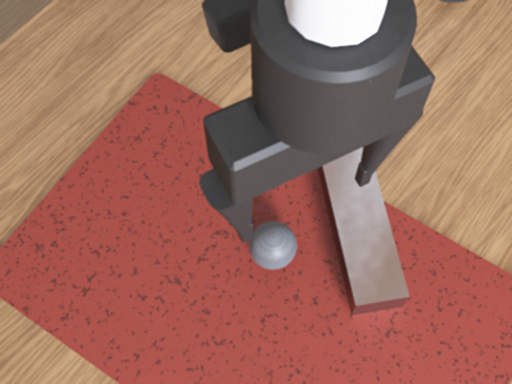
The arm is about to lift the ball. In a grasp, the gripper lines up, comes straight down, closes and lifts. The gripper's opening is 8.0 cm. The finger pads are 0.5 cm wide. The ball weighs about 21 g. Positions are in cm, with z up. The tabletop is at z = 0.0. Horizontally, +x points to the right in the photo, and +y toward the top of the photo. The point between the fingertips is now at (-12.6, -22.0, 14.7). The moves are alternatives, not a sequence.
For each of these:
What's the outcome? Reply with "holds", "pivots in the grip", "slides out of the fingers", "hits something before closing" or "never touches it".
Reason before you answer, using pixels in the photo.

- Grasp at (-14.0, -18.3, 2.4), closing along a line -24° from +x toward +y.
Open fingertips: (236, 209) and (322, 244)
Their height above the table: 2.4 cm
Way in: clear.
The fingers overlap it by 1.1 cm from their tips.
They meet a corner or a slope.
That's too steep for friction to hold.
Answer: slides out of the fingers

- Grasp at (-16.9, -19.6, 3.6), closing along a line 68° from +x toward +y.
Open fingertips: (226, 278) and (262, 194)
Their height above the table: 3.6 cm
Way in: clear.
Between the pads: nothing. They close 0.7 cm to the side of it.
Answer: never touches it

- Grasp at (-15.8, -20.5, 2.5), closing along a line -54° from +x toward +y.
Open fingertips: (230, 215) and (287, 288)
Their height above the table: 2.5 cm
Way in: clear.
The fingers overlap it by 1.2 cm from their tips.
They meet a corner or a slope.
That's too steep for friction to hold.
Answer: slides out of the fingers

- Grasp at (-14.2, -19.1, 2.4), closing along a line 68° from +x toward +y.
Open fingertips: (259, 276) and (293, 194)
Their height above the table: 2.4 cm
Way in: clear.
The fingers overlap it by 1.7 cm from their tips.
Width at the pads: 3.9 cm
Once gripped, the pads press on it about 10° from head-on.
Weight: about 21 g
Center of mass: (272, 245), 0.1 cm horizontally from the middle of where it's gripped
The pads can hold that.
Answer: holds
